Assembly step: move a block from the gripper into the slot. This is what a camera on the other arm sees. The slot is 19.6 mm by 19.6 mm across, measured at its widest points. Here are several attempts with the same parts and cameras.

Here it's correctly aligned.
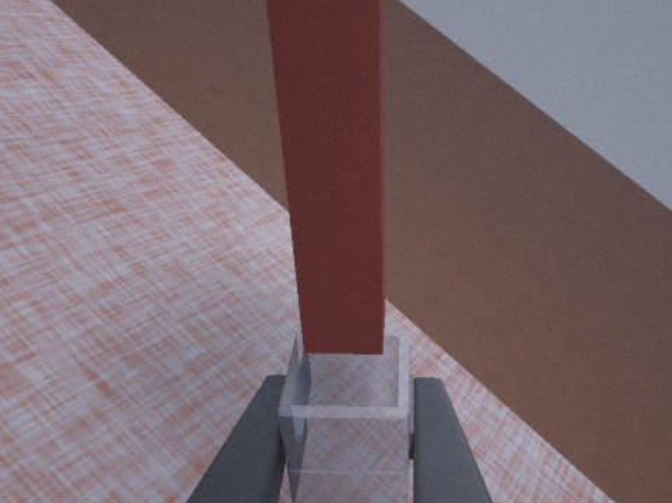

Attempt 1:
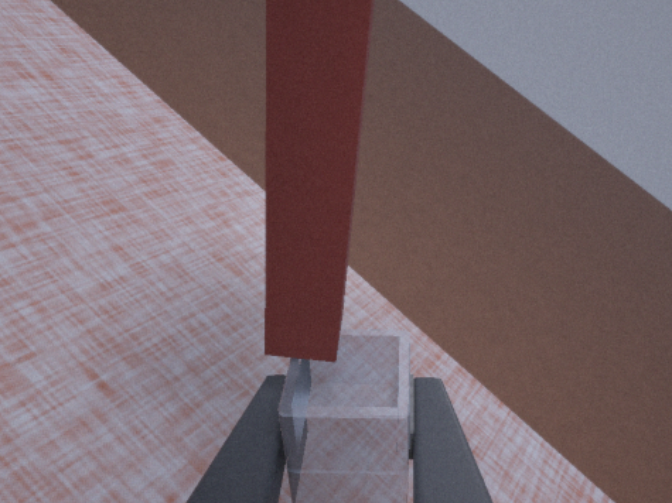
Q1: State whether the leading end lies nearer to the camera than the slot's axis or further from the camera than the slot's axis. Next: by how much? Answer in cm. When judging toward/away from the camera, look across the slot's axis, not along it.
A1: Further, 0.99 cm

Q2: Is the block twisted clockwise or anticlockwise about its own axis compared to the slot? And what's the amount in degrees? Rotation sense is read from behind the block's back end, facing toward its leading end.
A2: 0°

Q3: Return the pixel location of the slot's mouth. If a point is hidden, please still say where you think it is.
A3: [349, 368]

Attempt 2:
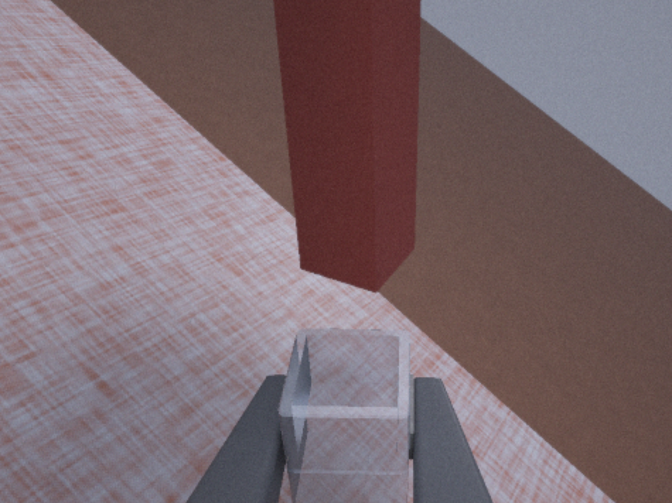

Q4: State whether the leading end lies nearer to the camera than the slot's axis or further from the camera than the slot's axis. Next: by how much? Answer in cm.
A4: Nearer, 0.28 cm

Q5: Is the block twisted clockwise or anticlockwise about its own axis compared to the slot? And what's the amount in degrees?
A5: Clockwise, 25°

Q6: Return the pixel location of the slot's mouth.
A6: [349, 368]

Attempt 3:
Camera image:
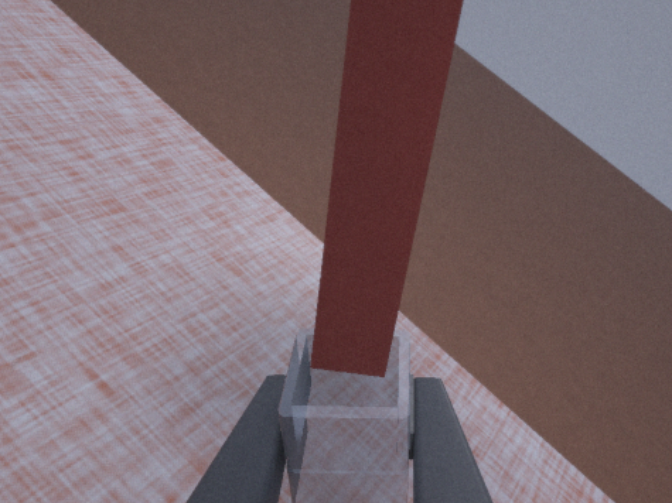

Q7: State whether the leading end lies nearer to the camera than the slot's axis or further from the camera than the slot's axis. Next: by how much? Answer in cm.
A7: Further, 0.22 cm

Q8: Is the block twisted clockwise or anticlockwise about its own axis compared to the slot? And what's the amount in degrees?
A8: 0°

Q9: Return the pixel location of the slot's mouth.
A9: [349, 368]
